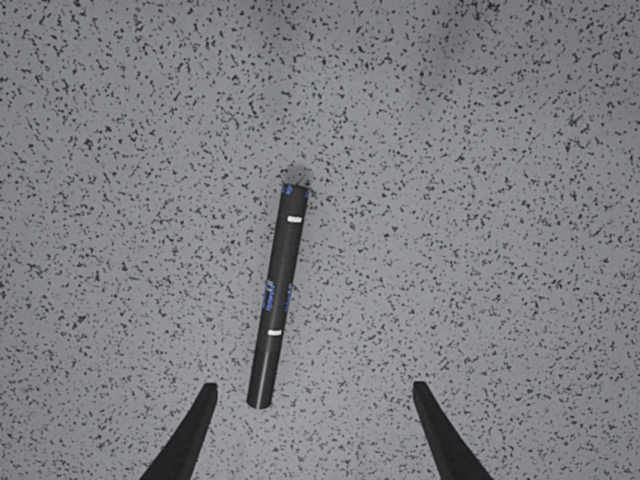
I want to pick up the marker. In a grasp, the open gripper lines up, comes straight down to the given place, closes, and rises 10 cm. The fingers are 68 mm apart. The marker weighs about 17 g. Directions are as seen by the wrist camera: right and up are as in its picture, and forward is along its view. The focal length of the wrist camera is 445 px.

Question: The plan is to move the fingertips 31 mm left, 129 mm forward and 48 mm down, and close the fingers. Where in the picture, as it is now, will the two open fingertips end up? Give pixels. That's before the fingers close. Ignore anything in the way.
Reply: [215, 397] and [321, 396]

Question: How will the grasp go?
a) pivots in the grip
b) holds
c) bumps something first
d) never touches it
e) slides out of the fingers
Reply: b

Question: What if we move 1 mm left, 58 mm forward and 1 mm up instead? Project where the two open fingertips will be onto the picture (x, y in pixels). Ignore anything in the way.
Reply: [243, 347] and [385, 346]

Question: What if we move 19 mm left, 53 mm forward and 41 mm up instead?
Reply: [203, 266] and [349, 265]

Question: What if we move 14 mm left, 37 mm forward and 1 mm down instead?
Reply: [205, 365] and [362, 364]

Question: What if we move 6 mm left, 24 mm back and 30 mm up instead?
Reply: [177, 318] and [408, 317]
